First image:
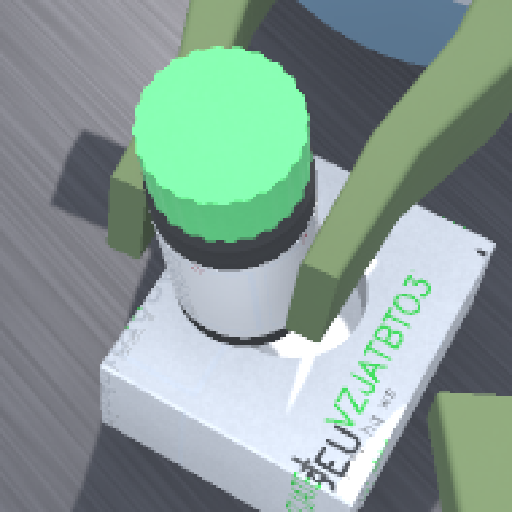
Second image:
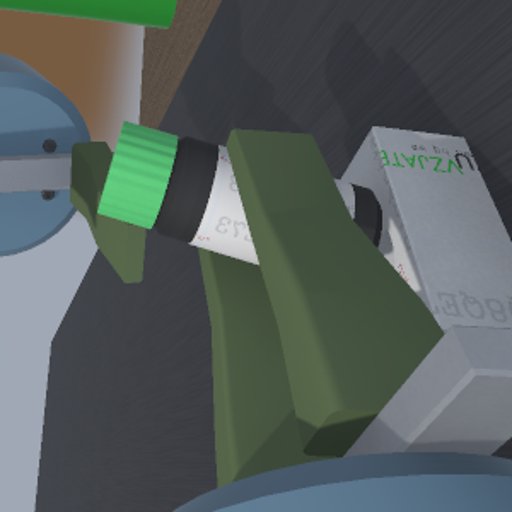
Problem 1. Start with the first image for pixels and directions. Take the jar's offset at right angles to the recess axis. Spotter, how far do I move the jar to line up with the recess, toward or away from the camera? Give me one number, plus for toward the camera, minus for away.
-1.3 mm

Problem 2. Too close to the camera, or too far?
Too close.

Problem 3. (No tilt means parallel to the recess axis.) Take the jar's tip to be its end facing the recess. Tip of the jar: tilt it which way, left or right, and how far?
6° to the left

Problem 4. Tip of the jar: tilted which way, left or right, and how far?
6° to the right

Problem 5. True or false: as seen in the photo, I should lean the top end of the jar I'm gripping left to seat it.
False

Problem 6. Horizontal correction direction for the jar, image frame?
right

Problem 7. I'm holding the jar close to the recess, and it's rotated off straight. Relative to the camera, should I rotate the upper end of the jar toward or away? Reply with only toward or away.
away

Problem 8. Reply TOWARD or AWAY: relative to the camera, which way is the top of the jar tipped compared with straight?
TOWARD
